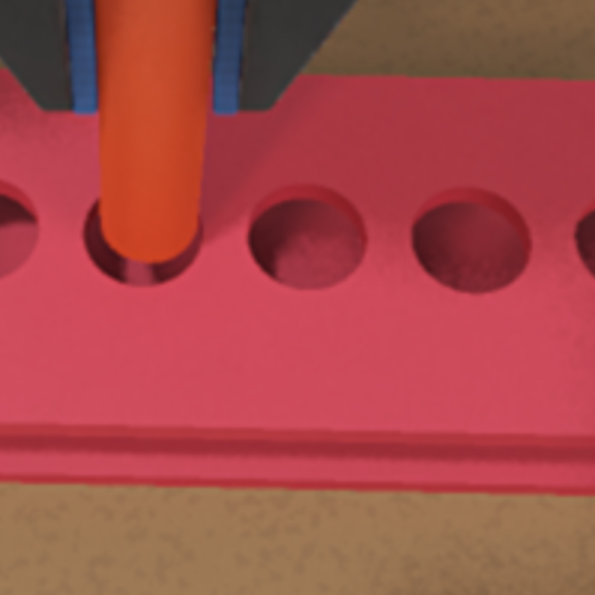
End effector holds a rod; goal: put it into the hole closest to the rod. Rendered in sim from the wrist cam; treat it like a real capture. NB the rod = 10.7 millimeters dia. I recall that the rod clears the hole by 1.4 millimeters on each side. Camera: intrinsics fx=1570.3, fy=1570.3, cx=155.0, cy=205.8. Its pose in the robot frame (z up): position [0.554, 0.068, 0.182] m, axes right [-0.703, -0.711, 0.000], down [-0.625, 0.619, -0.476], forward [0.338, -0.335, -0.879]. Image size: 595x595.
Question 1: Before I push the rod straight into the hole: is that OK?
Yes. It's lined up and straight, so push it straight in.

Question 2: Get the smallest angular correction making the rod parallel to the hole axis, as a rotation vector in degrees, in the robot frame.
[-1, 1, 0]

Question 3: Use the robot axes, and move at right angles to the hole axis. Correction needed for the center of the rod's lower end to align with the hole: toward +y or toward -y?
+y
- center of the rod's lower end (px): [149, 219]
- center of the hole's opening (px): [142, 232]
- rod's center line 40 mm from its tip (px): [155, 6]
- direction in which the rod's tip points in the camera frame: [-0.02, 0.47, 0.88]
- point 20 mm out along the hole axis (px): [141, 140]
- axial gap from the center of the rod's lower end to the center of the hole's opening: 2 mm
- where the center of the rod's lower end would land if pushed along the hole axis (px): [149, 228]
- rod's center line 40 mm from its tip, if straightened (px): [147, 6]
